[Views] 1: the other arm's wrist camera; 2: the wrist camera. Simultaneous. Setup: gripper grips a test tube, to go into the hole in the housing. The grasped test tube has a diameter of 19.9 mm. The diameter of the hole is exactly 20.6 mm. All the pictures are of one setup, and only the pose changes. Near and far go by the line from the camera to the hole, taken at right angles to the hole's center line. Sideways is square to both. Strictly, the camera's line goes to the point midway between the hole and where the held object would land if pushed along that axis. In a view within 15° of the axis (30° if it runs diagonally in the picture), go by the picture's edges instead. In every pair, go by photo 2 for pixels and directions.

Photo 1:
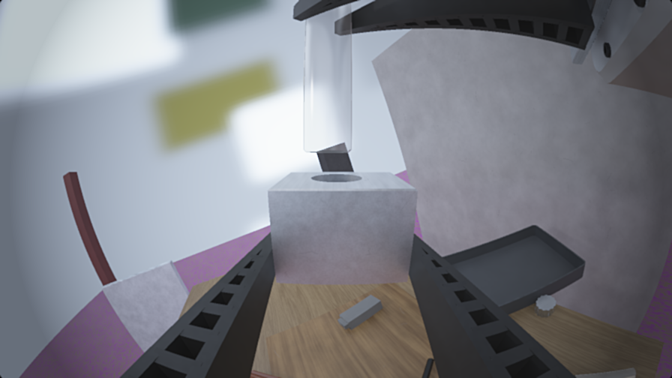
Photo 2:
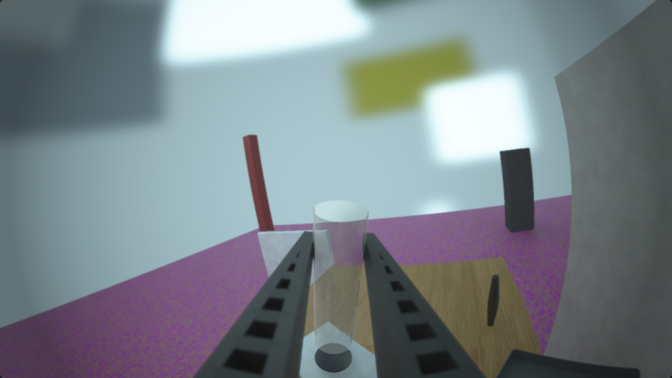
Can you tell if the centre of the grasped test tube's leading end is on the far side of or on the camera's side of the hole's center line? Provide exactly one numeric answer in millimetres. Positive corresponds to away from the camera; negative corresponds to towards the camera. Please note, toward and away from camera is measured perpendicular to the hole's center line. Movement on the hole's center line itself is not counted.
+5.0

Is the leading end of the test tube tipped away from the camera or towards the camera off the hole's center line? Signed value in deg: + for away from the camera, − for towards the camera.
-0.3
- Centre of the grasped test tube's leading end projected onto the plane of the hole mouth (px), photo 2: (333, 350)

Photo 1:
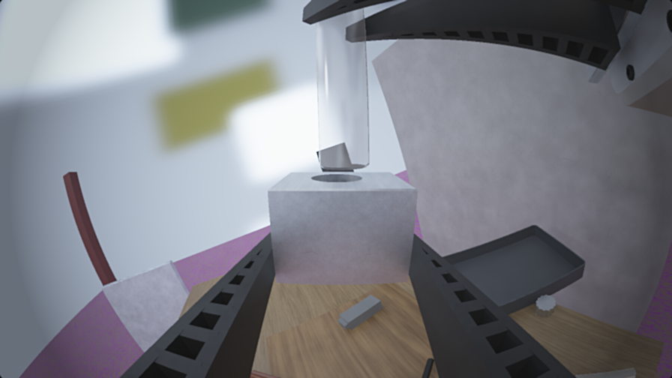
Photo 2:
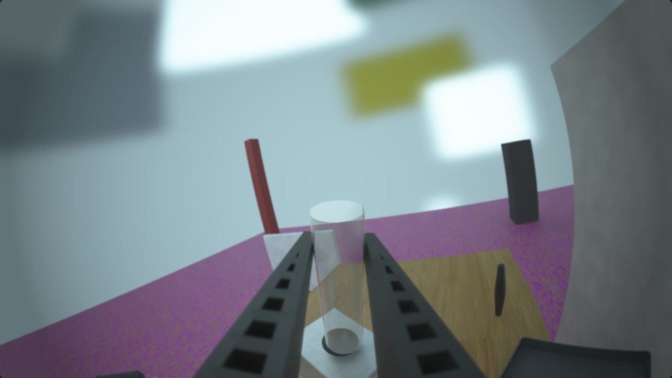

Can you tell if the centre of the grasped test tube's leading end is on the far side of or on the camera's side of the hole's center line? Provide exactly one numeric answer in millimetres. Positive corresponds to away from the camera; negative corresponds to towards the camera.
-2.3

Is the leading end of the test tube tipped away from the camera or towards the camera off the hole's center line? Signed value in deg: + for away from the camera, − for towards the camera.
0.0
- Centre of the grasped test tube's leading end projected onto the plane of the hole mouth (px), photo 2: (344, 344)

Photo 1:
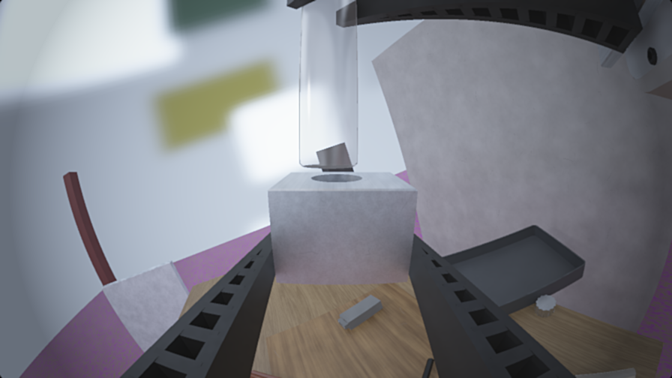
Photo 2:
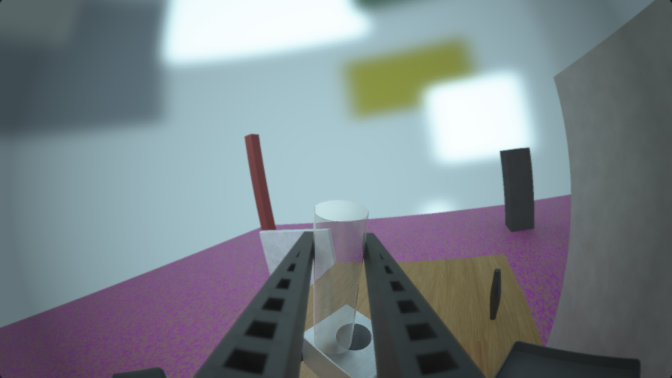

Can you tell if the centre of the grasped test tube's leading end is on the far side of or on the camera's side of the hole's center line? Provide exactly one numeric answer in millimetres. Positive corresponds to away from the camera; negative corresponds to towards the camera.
-9.2

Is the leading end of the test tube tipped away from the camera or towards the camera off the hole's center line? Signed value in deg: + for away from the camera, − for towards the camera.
-0.9
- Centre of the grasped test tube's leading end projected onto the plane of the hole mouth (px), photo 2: (332, 347)

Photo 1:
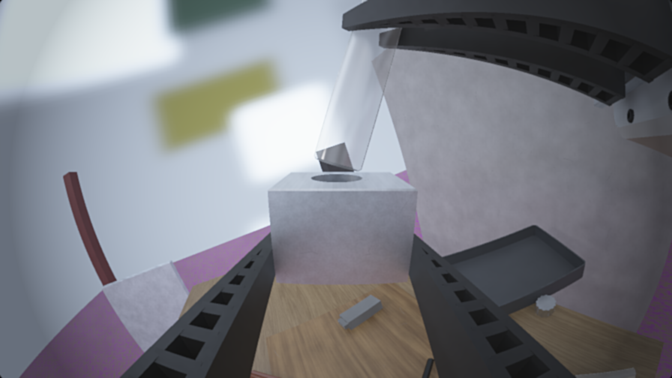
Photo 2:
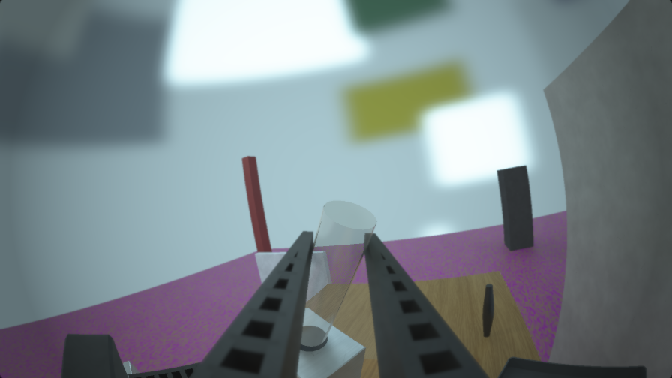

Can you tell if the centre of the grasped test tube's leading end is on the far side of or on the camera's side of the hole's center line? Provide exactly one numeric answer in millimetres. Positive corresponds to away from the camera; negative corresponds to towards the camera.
-0.2

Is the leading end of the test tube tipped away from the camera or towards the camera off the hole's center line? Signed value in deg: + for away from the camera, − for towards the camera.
+11.2
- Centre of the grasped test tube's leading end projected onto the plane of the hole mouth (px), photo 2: (309, 338)

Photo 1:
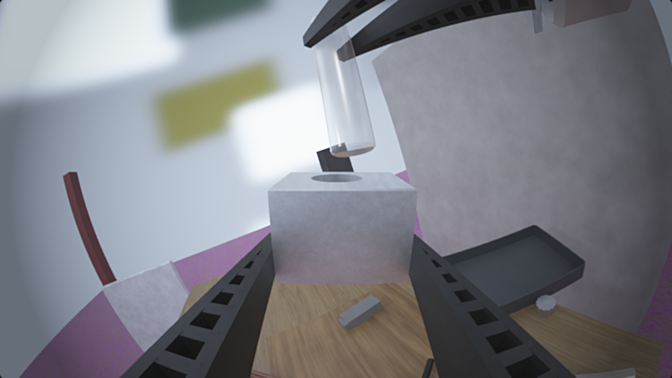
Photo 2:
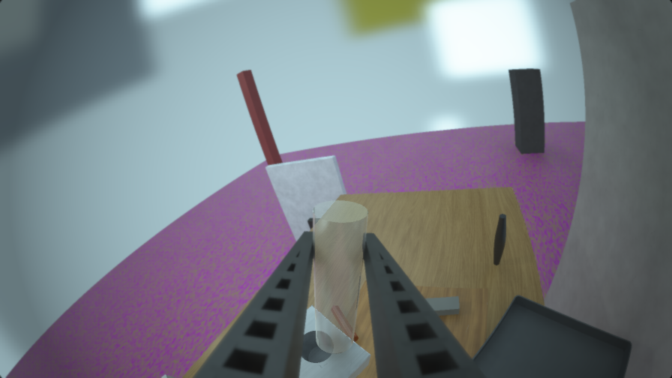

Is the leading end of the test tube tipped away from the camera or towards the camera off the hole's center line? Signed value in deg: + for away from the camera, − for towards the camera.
-15.6
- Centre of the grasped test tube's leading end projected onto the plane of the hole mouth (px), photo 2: (336, 344)
